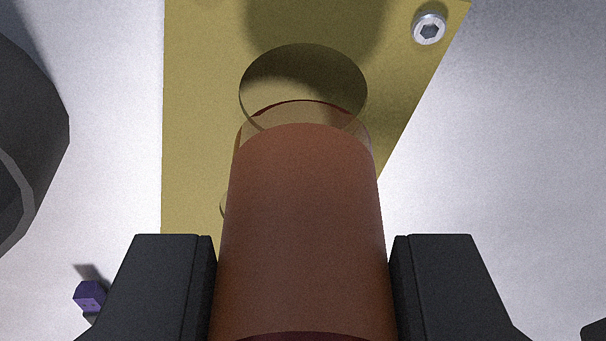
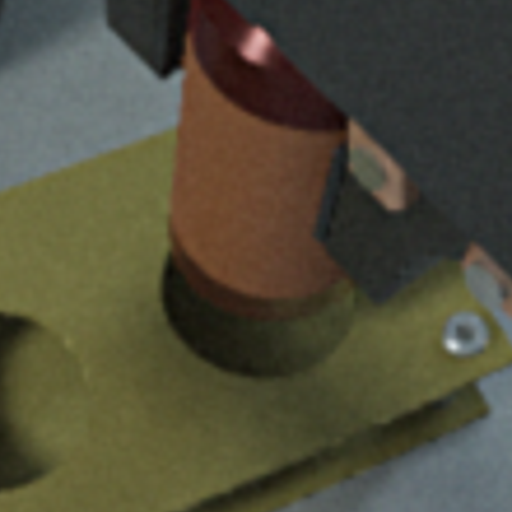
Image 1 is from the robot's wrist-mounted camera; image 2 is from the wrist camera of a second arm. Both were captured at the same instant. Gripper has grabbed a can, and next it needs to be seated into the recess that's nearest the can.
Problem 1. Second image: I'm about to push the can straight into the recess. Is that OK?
Yes. It's lined up and straight, so slide it straight in.
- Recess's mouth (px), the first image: (303, 98)
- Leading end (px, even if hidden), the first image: (303, 144)
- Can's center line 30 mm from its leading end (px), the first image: (303, 297)
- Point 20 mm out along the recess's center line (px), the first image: (303, 174)
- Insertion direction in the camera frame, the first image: [0.00, -0.74, 0.67]
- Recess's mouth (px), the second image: (259, 289)
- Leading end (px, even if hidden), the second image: (267, 240)
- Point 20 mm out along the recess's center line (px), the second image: (277, 205)
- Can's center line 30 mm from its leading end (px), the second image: (298, 92)
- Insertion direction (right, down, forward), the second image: [0.01, 0.55, 0.84]
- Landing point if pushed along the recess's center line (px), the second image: (257, 290)
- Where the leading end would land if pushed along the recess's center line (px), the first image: (303, 100)
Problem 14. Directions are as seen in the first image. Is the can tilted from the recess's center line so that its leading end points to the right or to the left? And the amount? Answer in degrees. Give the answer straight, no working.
0°
